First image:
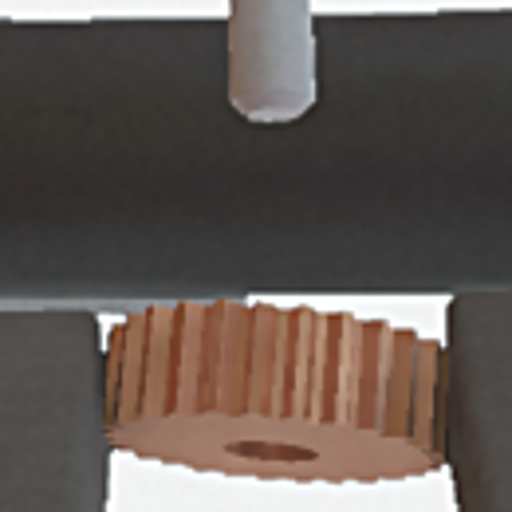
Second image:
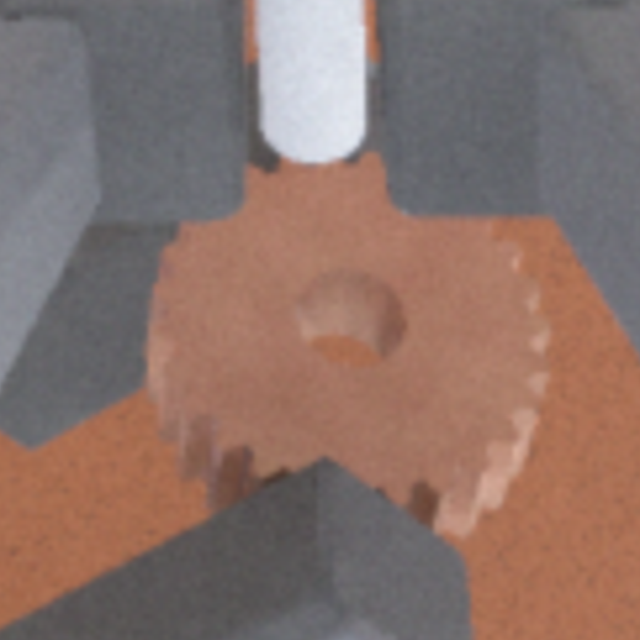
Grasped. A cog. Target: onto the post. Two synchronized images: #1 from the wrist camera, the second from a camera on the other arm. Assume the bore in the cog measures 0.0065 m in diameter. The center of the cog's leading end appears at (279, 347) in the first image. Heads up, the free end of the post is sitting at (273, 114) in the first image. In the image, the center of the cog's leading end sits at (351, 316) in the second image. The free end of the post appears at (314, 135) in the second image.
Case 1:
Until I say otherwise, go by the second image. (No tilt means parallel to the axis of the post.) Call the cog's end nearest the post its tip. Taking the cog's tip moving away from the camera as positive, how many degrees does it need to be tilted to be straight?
7°

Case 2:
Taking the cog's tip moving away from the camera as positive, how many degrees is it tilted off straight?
-7°

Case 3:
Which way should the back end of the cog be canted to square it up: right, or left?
It should be canted right.

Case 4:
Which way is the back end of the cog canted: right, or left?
It's canted left.
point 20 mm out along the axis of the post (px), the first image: (286, 407)
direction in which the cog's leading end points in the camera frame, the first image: [0.10, -0.96, 0.25]
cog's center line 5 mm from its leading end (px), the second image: (342, 362)
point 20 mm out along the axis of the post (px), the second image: (323, 367)
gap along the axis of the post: 15.8 mm
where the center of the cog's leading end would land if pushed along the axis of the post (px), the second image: (346, 131)
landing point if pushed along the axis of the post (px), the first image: (269, 121)
